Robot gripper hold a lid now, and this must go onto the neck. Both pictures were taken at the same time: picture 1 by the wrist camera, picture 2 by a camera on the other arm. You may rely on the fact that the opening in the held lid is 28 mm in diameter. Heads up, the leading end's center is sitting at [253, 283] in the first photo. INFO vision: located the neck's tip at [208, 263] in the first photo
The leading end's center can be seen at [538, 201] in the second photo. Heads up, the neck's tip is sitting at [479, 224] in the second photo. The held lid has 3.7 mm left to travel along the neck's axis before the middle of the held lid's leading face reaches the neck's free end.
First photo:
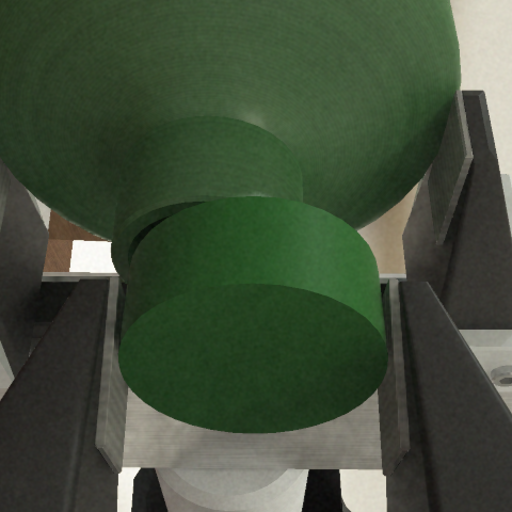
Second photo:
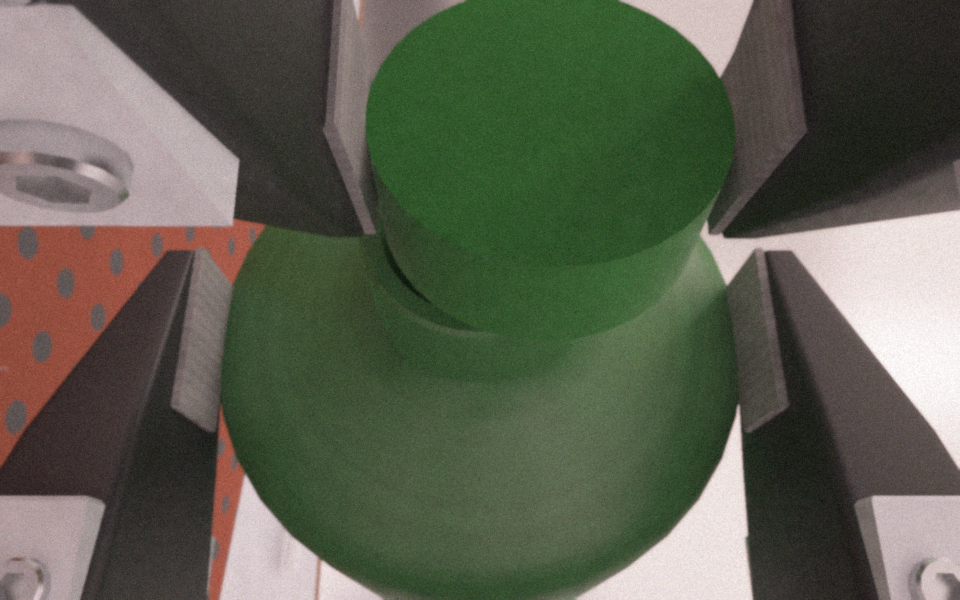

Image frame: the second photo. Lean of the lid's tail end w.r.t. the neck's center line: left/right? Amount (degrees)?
Left, 0.3°
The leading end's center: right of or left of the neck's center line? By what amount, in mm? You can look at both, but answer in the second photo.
Right, 6.1 mm
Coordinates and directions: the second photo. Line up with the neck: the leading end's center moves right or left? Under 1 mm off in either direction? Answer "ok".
Left
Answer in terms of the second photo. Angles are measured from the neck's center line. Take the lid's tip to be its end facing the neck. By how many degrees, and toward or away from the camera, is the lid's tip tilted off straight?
3.9 degrees, toward the camera.
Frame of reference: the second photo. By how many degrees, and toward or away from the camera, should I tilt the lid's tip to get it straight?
3.9 degrees, away from the camera.
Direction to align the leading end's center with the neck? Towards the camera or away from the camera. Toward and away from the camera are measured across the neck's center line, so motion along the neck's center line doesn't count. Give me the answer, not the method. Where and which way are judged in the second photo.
Towards
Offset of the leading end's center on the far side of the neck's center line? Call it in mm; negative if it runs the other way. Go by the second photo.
+1.0
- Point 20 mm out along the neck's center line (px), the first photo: [201, 395]
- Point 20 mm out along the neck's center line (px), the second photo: [479, 101]
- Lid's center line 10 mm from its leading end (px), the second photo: [546, 136]
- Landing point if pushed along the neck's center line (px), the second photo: [536, 220]
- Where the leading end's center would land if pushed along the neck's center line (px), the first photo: [253, 261]
